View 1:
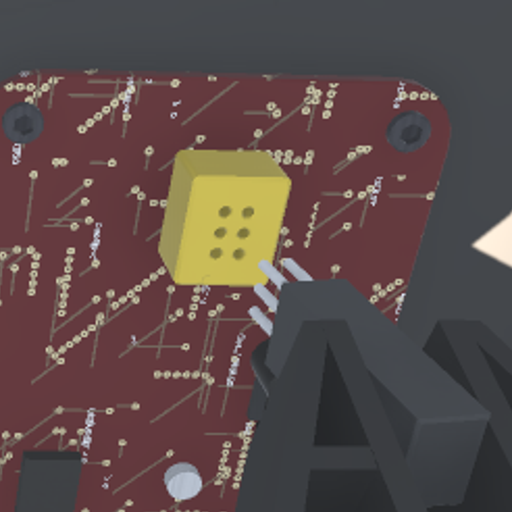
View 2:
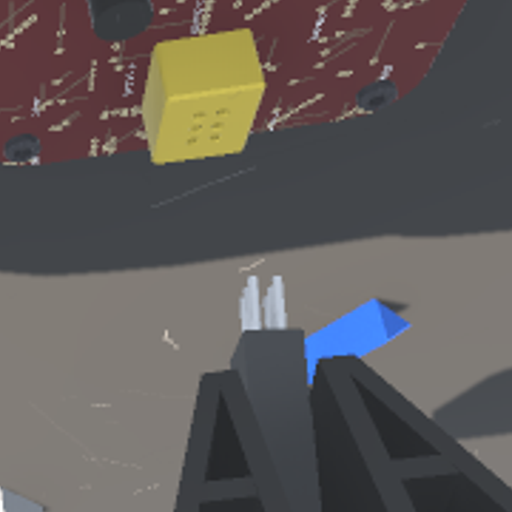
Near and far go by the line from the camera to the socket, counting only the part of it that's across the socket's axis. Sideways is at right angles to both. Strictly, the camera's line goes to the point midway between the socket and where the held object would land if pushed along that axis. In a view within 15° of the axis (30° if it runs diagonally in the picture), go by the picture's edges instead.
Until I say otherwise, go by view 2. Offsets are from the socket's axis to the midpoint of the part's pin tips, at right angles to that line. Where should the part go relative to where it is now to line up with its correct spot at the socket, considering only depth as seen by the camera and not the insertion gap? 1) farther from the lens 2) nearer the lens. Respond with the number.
2

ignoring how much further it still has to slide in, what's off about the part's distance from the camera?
it's too far

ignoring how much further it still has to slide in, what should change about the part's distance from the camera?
make it closer

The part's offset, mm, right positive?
1.4 mm

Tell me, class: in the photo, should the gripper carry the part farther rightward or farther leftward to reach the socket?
It should carry it farther leftward.

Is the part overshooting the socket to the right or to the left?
right

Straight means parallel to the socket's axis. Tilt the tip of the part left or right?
Left

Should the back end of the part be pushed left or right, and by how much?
Right, 7°

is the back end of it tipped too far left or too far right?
left
